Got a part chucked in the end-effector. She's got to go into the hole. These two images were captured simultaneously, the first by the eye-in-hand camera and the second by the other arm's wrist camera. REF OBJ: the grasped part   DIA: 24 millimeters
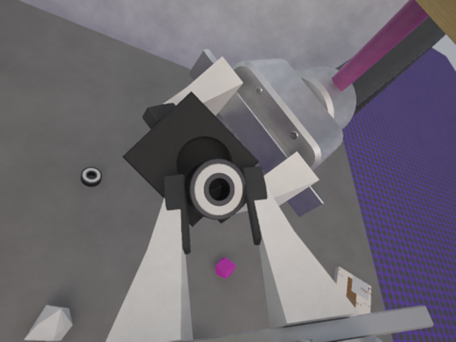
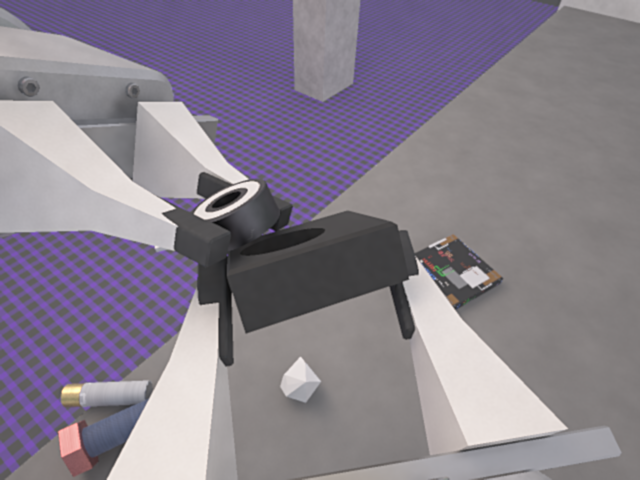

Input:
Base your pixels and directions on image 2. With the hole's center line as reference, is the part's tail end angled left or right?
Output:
Left

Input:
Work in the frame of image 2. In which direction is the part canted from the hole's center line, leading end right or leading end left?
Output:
Right

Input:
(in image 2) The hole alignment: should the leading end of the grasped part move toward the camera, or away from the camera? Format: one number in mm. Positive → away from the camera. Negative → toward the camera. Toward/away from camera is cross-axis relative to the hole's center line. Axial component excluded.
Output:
-5.0

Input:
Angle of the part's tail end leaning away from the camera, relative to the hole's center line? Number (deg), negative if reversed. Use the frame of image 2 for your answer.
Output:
-15

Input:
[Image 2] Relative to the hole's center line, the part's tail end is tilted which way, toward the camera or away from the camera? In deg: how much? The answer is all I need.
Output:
Toward, 15°
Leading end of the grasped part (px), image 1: (211, 189)
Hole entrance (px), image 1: (204, 164)
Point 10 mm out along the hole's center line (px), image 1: (204, 163)
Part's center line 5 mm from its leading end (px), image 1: (215, 189)
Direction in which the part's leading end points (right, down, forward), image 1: [-0.39, 0.03, 0.92]
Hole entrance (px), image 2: (282, 240)
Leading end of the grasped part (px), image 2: (242, 227)
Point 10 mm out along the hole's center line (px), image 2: (273, 206)
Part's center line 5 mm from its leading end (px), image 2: (233, 213)
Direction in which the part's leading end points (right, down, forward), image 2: [0.36, 0.80, 0.48]
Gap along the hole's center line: 6.1 mm
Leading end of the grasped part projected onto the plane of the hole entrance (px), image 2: (248, 247)
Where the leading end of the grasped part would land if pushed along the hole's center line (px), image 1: (211, 188)
